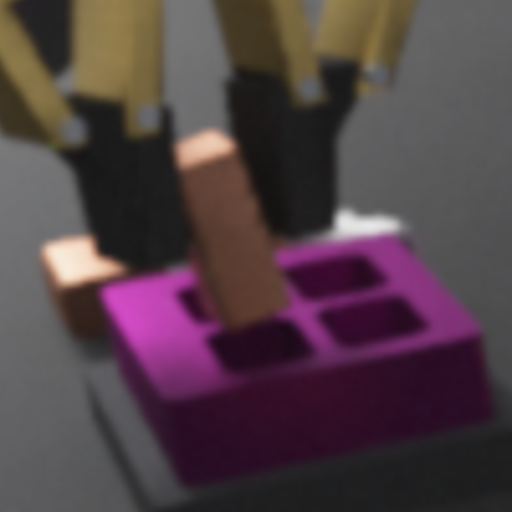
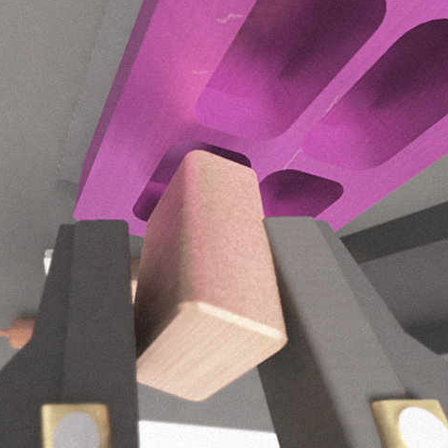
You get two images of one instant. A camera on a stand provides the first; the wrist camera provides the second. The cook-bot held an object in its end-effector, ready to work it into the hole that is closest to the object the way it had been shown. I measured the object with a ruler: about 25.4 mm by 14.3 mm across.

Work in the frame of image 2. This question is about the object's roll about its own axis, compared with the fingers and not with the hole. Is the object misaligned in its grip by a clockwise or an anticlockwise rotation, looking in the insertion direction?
Clockwise
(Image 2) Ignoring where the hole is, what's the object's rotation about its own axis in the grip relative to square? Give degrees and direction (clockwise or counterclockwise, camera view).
18.1° clockwise
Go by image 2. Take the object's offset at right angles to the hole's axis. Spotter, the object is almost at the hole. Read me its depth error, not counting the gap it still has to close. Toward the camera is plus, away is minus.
+3.5 mm
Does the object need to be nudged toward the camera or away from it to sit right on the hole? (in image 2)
Away from it
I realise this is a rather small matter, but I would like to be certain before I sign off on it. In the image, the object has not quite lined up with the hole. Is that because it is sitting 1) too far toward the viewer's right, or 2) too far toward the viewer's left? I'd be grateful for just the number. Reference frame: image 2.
1
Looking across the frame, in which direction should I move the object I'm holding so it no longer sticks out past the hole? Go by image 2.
To the left.
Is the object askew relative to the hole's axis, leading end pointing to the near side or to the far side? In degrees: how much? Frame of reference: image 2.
9.2° to the far side
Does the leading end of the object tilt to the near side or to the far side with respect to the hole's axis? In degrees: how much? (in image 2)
9.2° to the far side
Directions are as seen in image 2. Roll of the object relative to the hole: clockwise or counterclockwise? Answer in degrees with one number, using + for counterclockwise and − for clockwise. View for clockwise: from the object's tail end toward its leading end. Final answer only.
1.0
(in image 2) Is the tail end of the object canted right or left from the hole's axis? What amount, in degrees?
5.0° left
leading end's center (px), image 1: (249, 310)
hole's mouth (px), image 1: (259, 344)
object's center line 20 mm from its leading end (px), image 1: (214, 212)
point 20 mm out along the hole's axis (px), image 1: (241, 244)
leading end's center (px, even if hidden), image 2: (196, 201)
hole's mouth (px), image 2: (186, 191)
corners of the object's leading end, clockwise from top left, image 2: (192, 147), (257, 172), (199, 245), (147, 225)
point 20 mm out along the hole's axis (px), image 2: (193, 273)
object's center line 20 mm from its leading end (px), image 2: (195, 285)
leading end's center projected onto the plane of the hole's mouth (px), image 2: (194, 180)
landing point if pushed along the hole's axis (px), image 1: (254, 339)
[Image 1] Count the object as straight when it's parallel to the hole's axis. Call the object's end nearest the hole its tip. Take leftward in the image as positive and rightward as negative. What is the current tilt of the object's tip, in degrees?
-9.5°
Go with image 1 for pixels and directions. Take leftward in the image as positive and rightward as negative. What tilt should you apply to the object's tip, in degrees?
9.5°
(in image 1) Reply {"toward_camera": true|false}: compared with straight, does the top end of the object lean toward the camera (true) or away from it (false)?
{"toward_camera": false}
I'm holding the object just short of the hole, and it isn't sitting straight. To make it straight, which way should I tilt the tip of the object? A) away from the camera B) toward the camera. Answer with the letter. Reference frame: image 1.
A
